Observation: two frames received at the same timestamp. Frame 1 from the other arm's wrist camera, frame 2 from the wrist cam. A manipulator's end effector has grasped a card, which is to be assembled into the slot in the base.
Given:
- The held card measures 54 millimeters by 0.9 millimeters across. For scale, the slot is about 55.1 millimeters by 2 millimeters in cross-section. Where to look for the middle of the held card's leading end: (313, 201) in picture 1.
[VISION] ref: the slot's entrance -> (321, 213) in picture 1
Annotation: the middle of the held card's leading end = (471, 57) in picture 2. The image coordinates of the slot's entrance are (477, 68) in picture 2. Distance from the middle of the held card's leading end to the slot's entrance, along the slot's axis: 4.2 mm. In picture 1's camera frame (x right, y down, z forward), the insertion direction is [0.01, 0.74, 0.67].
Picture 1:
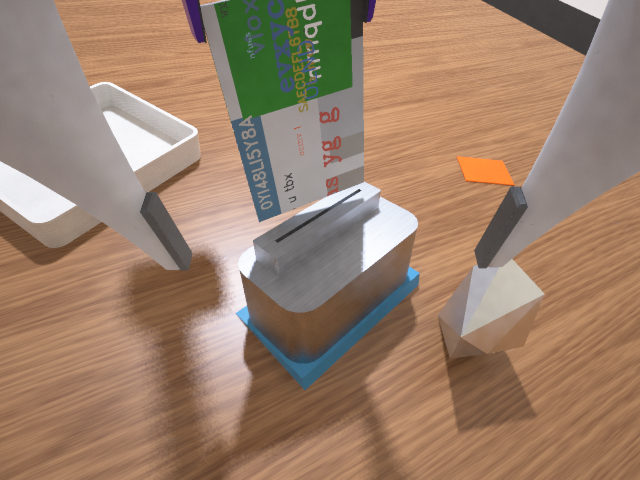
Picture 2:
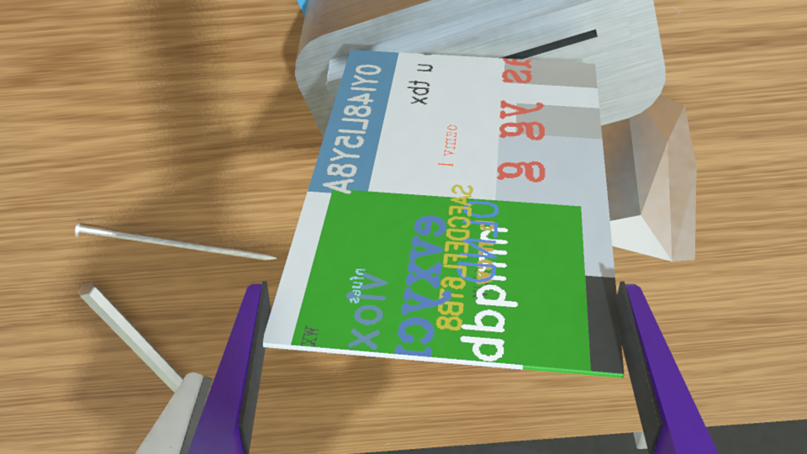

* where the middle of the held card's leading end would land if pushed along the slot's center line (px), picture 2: (470, 48)
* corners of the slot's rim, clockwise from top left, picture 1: (275, 240), (358, 189), (361, 190), (278, 242)
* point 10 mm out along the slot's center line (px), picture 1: (321, 195)
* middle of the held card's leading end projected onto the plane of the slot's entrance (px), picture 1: (313, 208)
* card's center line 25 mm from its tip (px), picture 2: (464, 123)
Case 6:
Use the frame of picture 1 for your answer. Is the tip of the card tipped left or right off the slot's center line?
right
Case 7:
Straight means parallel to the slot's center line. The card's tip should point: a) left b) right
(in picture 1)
a
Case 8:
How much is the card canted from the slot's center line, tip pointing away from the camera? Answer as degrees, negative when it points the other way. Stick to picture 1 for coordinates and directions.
4
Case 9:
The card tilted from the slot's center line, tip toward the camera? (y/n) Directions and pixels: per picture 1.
no
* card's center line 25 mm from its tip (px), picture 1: (307, 155)
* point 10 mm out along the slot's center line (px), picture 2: (480, 91)
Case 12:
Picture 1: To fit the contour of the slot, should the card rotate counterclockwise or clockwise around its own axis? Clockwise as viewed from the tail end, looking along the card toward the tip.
counterclockwise
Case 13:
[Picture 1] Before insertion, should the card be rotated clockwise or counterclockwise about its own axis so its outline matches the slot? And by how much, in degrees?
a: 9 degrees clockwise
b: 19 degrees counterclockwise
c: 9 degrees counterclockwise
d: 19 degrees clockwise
b
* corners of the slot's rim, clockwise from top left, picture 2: (364, 98), (594, 29), (596, 37), (367, 105)
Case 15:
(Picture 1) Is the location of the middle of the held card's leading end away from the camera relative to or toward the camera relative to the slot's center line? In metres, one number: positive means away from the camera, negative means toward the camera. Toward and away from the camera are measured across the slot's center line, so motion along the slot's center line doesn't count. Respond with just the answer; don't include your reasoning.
0.004
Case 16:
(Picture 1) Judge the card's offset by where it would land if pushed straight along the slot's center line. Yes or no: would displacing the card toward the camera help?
Yes
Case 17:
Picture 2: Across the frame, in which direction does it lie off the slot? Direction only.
left
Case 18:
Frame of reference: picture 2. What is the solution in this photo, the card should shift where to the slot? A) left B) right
B
